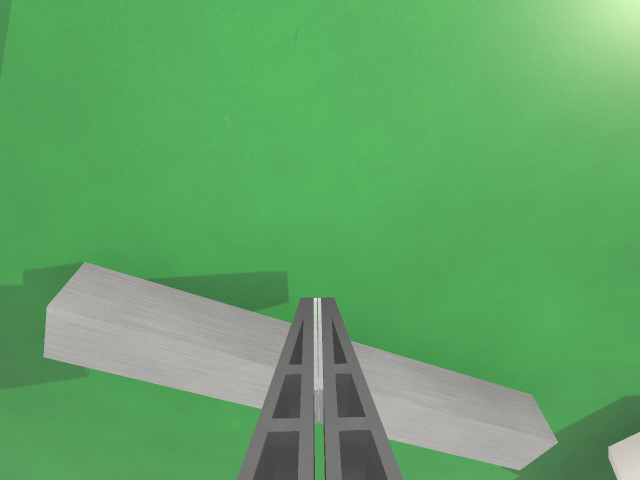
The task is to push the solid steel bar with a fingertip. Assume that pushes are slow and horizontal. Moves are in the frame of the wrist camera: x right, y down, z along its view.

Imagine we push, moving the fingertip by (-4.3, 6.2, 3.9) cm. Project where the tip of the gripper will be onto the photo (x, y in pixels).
(206, 455)

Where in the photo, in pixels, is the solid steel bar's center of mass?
(329, 379)

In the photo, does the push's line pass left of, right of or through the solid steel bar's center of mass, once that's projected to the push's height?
Left of it

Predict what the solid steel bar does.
It slides, and turns counterclockwise by about 45° (seen from above).

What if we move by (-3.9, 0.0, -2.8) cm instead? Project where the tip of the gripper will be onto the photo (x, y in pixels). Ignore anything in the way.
(132, 340)
